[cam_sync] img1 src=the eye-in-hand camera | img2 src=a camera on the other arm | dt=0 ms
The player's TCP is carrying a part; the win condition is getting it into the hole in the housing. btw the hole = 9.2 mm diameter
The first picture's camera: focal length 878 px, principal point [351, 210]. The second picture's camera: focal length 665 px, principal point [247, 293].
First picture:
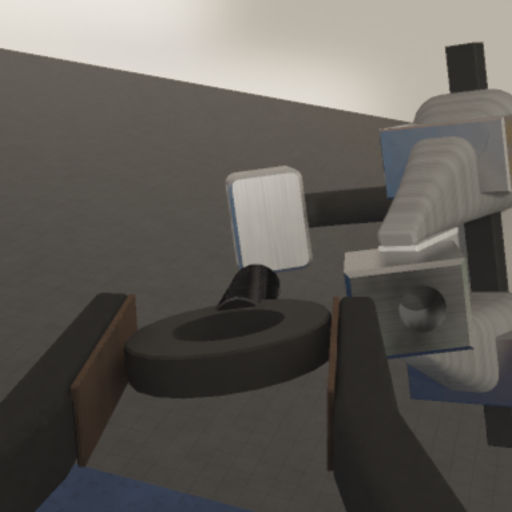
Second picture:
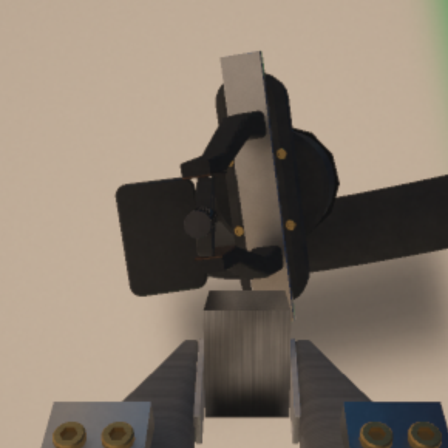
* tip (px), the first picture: [256, 286]
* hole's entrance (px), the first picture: [422, 308]
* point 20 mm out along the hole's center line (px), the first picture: [431, 336]
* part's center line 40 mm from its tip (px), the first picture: [224, 358]
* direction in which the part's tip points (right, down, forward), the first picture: [-0.01, -0.12, 0.99]
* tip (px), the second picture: [198, 224]
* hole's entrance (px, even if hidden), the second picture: [245, 346]
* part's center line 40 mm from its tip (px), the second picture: [207, 215]
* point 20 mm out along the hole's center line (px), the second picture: [246, 326]
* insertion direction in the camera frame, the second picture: [0.00, 0.19, -0.98]
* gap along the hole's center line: 25 mm
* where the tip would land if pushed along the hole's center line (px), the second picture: [190, 234]
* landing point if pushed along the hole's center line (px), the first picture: [271, 259]

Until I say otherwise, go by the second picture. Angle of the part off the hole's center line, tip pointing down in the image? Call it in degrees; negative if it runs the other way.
-1.0

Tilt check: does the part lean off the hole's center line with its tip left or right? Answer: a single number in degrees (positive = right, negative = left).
-0.1

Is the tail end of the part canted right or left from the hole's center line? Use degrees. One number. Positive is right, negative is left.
+0.1

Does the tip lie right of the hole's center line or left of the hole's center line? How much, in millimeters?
left, 13 mm

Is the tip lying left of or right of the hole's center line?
left

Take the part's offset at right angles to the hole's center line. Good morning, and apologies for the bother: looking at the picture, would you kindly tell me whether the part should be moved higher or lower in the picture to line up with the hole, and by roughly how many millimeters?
Lower, by 28 mm
